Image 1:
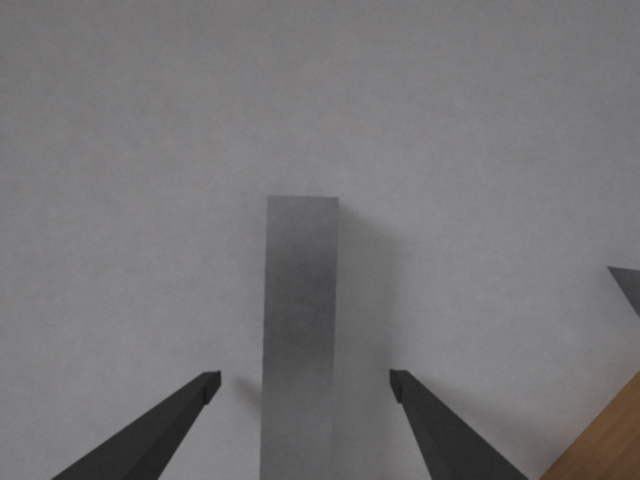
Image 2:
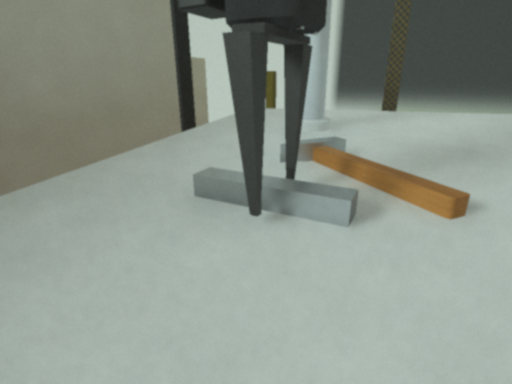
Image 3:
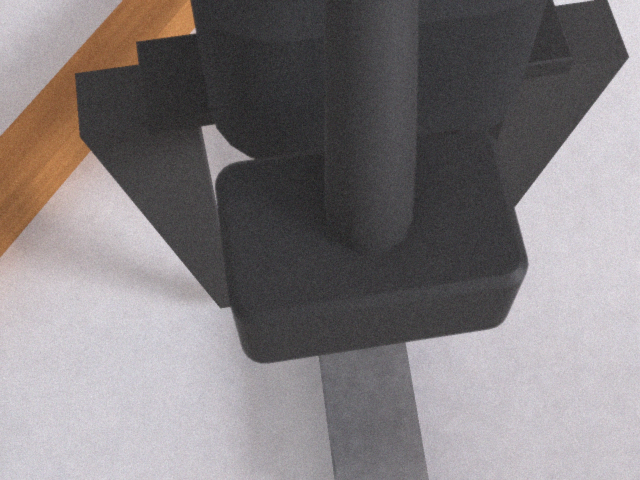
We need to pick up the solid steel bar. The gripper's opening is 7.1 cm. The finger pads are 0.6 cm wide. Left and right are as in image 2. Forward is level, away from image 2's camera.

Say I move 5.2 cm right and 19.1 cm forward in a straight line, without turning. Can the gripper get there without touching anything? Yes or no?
No
